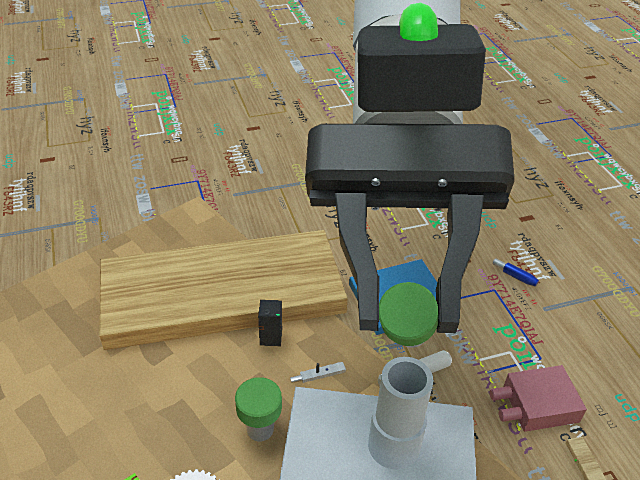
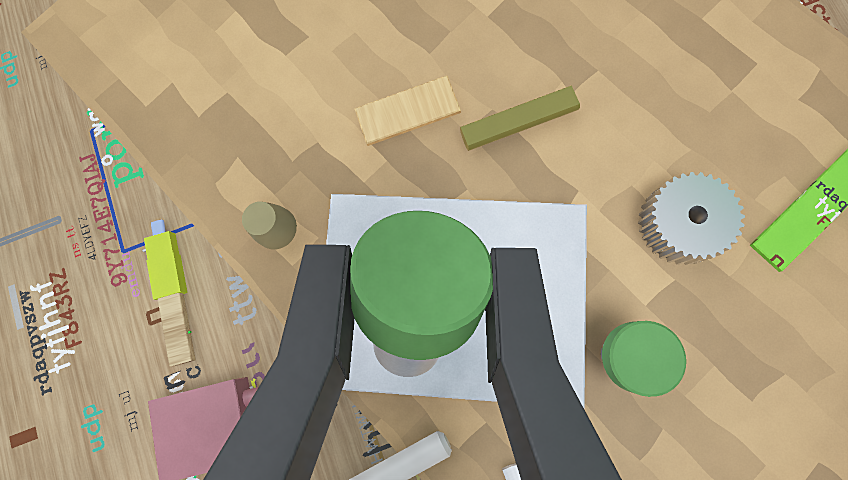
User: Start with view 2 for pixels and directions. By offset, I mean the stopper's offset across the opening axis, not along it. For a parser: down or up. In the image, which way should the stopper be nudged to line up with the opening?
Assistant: up
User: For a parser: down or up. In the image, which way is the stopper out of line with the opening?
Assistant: down
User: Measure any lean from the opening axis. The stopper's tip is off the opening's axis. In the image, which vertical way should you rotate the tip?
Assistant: Up
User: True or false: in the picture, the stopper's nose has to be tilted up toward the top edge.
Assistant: True
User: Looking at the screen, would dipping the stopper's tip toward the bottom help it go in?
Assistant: No
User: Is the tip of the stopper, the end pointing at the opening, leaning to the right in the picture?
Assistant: No
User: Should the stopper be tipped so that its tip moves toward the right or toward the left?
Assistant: Its tip should move toward the right.
